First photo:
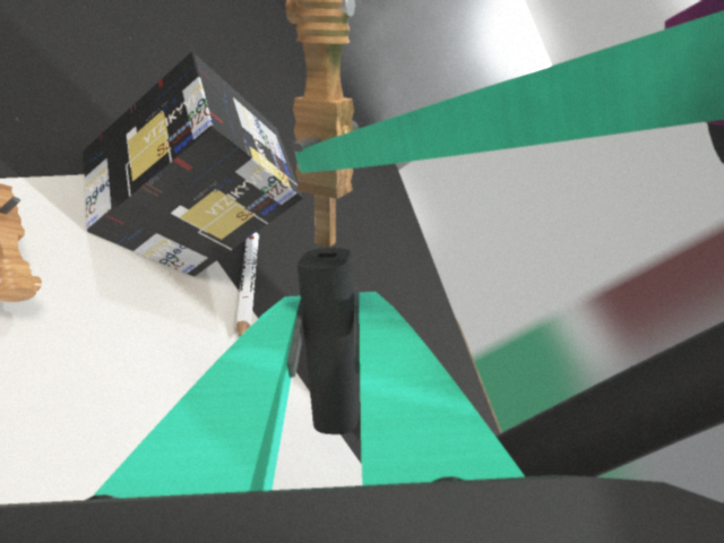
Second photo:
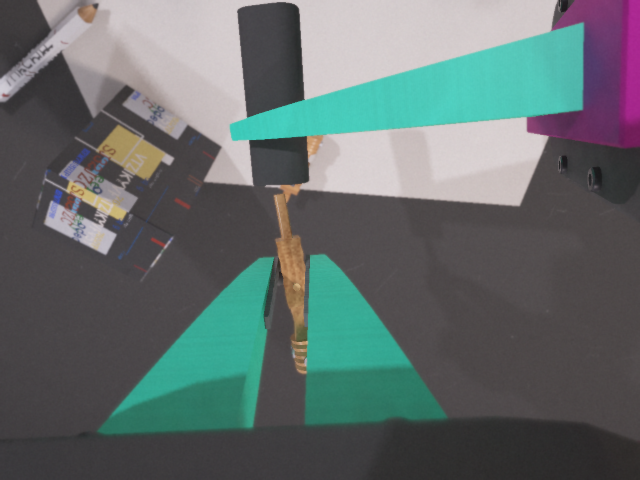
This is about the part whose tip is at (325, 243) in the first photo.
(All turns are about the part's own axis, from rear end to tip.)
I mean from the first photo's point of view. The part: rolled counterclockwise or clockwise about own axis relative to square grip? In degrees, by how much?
clockwise, 8 degrees
